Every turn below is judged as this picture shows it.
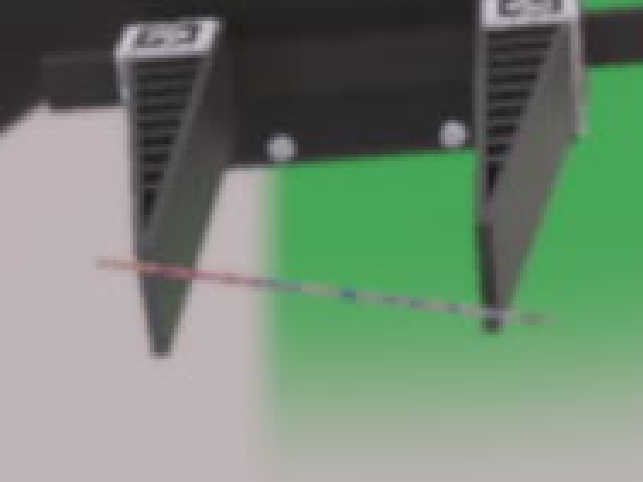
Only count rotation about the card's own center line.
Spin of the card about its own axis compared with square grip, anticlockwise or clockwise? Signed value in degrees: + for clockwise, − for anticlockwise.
12
